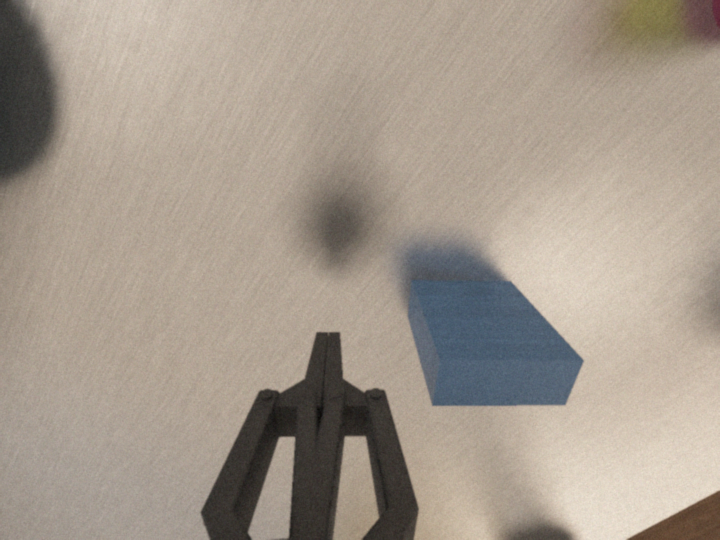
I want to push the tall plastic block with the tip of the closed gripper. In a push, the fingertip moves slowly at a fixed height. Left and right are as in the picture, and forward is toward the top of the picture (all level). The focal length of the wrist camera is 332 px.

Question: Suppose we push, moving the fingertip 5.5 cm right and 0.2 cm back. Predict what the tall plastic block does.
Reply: It slides along with almost no turn.

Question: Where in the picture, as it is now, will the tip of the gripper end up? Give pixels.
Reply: [439, 346]

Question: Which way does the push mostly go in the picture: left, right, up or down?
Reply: right

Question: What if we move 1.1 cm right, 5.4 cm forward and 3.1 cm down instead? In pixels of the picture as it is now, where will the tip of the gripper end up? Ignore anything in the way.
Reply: [350, 221]

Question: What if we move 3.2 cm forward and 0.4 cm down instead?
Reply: [326, 284]

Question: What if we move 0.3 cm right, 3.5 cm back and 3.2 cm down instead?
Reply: [338, 356]

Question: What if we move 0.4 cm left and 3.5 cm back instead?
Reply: [324, 396]

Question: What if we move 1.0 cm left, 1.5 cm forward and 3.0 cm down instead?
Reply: [311, 289]
